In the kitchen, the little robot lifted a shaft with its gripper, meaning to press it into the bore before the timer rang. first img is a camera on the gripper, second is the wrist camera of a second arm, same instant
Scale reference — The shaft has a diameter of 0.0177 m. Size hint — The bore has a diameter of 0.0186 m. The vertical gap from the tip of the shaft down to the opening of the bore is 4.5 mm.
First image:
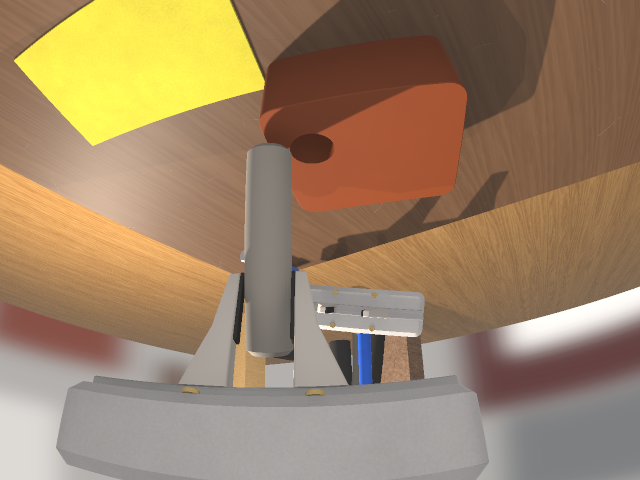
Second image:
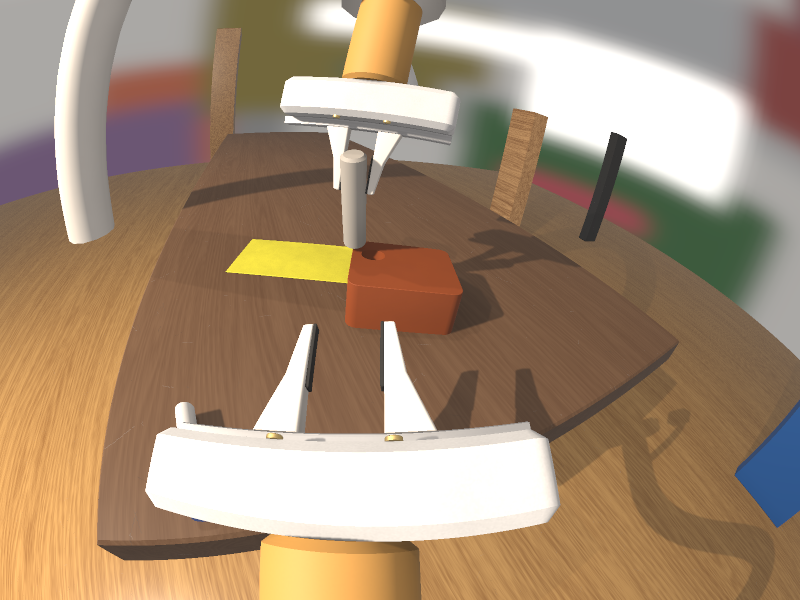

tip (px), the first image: (269, 149)
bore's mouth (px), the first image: (312, 149)
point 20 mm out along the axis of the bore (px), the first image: (312, 187)
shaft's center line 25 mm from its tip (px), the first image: (268, 210)
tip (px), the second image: (354, 243)
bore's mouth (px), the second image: (373, 254)
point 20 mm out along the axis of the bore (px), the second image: (376, 231)
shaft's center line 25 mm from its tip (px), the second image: (354, 218)
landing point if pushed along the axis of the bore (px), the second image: (354, 248)
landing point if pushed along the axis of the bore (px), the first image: (269, 141)
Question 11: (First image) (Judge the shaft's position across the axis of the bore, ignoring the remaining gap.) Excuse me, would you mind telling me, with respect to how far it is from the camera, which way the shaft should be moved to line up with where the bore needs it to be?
Farther from the camera
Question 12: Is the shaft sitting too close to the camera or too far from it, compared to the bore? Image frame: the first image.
Too close
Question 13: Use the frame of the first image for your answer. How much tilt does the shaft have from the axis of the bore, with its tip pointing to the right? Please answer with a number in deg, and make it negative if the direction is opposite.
-1
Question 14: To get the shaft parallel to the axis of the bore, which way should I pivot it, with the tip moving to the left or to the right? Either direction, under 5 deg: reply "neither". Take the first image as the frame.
neither
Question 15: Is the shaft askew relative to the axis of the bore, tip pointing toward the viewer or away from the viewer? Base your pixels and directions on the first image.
toward
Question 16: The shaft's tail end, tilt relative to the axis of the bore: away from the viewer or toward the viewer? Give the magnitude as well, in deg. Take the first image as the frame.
19 deg away
